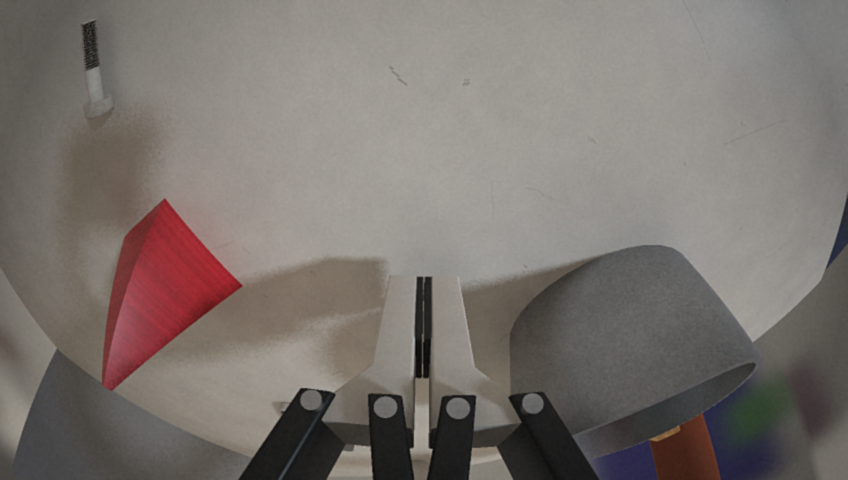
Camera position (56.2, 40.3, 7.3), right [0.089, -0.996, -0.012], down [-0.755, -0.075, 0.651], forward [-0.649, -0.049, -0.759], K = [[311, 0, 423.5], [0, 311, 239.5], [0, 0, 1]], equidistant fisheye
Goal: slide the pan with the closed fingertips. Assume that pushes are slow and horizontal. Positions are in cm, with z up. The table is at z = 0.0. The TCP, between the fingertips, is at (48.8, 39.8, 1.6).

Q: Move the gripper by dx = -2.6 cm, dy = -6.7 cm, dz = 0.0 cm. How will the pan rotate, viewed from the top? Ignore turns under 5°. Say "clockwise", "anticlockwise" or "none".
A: none

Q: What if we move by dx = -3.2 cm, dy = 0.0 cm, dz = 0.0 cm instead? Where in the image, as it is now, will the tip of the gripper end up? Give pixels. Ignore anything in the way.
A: (416, 352)

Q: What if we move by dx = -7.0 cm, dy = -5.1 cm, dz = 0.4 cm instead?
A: (513, 396)

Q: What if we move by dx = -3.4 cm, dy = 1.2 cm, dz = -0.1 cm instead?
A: (386, 351)

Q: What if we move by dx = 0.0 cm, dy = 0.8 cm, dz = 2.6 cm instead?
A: (389, 378)
